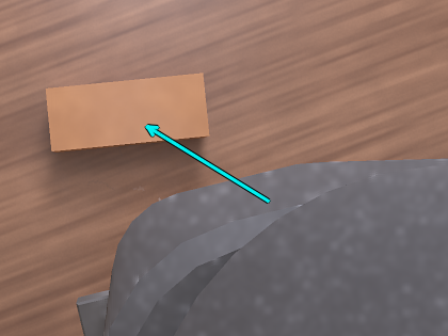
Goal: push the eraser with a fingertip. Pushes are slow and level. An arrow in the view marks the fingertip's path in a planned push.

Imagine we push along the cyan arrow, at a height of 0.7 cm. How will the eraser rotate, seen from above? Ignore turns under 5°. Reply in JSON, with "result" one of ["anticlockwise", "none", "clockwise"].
{"result": "anticlockwise"}
